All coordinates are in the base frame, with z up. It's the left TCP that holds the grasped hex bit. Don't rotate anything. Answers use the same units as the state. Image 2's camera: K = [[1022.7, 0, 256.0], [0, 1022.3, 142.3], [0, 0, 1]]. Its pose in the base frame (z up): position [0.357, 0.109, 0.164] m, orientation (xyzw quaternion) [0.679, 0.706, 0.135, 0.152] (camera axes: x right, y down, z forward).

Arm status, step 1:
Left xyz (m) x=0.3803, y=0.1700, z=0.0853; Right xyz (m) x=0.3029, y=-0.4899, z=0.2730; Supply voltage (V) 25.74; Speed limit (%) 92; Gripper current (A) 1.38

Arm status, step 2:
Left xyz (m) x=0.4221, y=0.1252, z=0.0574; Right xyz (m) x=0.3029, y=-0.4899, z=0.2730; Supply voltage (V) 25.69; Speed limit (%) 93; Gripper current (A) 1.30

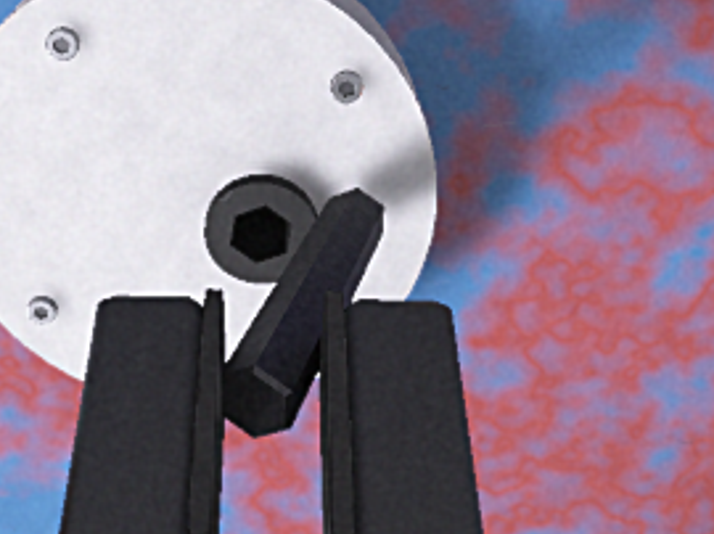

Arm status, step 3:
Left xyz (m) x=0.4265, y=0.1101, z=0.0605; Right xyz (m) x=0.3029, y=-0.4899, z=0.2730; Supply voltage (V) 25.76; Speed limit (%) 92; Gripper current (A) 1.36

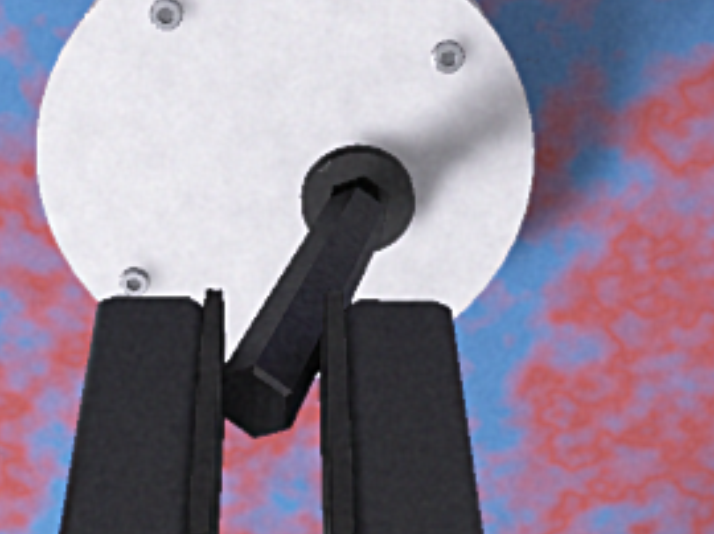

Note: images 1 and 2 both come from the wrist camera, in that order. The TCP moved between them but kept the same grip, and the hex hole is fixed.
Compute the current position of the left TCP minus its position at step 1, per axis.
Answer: x=0.0462, y=-0.0599, z=-0.0248
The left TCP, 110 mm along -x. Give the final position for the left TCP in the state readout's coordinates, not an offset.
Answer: x=0.3165, y=0.1101, z=0.0605
